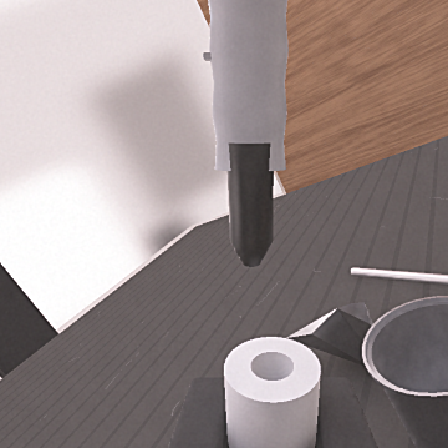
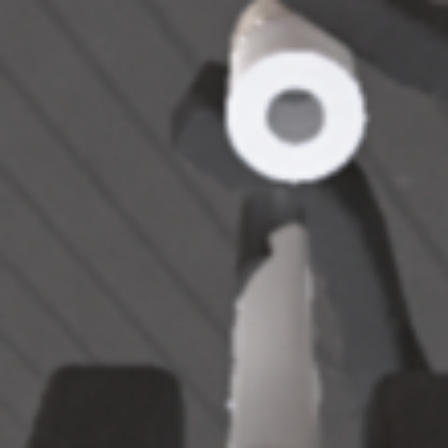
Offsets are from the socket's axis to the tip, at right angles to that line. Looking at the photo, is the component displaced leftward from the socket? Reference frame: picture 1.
Yes

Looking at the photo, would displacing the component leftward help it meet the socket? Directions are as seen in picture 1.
No

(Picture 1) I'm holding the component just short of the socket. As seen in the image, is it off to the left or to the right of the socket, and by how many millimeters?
To the left, 3 mm

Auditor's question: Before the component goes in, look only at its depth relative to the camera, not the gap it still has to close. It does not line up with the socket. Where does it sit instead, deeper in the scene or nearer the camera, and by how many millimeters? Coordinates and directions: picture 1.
Deeper in the scene, 1 mm

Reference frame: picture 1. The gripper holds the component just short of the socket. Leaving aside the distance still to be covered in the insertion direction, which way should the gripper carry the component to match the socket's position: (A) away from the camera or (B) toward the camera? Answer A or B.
B

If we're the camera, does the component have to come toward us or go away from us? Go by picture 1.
toward us
